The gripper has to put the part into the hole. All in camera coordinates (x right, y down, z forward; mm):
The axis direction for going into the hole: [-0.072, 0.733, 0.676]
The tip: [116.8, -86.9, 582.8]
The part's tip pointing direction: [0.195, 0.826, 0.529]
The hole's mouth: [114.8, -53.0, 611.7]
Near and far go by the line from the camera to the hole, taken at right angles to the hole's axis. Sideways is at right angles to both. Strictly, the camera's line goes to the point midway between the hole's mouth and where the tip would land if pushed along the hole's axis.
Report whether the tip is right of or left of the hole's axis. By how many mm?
Left, 1.6 mm

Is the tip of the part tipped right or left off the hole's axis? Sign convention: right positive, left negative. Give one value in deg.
18

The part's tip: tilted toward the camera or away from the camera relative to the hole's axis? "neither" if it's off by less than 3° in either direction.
Toward

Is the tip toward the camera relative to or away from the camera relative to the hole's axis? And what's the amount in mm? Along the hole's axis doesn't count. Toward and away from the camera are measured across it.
Away, 1.3 mm
